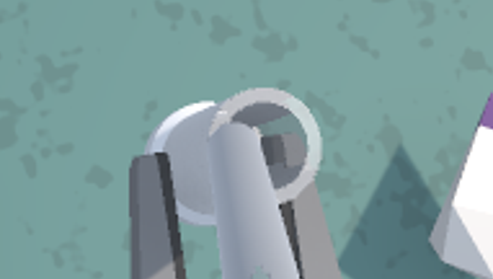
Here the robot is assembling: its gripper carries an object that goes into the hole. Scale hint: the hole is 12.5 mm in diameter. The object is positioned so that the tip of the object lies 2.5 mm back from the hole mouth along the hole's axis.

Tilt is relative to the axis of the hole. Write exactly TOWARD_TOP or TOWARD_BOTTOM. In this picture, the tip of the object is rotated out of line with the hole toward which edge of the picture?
TOWARD_TOP
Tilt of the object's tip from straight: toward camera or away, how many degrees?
Away, 16.2°
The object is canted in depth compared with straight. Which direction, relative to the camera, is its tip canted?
Away from the camera
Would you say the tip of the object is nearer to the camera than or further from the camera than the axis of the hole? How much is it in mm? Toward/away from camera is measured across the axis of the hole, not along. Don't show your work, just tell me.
Nearer, 5.1 mm
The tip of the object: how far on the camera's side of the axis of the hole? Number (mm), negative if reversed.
5.1
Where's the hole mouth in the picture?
x=265, y=146
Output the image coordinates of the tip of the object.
x=233, y=148
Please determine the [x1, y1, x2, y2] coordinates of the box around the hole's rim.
[222, 102, 307, 191]
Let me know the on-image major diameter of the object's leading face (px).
53 px
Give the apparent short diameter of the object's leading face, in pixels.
52 px
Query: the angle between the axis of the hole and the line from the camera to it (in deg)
16.3 degrees
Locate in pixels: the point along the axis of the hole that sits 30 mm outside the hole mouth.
x=331, y=126
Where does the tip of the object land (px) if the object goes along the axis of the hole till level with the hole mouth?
x=229, y=149
